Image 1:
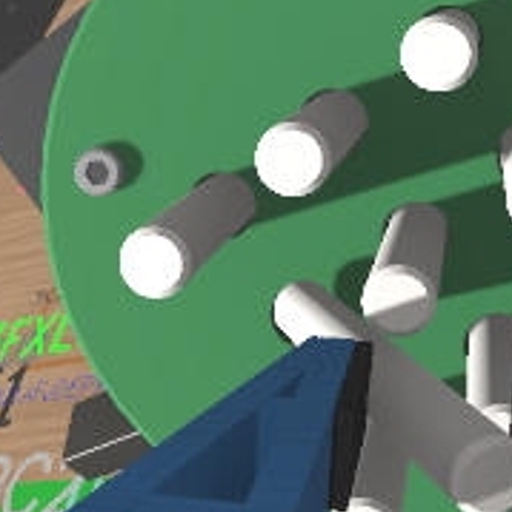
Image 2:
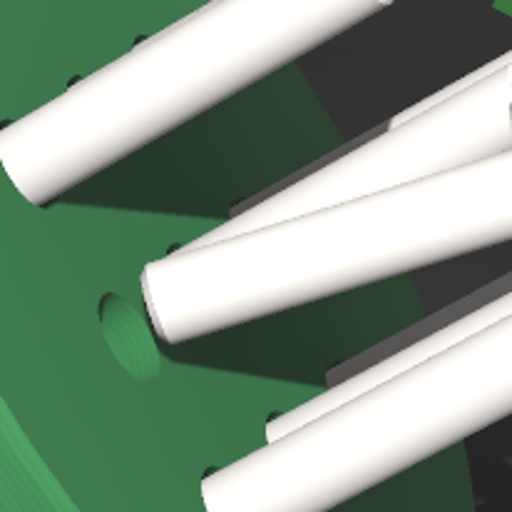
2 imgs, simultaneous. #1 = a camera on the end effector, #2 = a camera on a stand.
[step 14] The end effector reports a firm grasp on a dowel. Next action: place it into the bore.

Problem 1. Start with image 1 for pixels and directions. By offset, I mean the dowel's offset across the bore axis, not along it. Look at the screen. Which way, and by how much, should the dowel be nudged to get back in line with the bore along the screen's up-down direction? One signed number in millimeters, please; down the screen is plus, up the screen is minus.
+2 mm
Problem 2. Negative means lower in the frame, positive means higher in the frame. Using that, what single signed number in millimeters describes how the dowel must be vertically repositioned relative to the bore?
-2 mm
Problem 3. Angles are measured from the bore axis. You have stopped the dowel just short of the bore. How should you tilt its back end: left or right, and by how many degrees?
Left, 21°
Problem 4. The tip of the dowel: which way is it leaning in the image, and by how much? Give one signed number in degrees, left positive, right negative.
21°
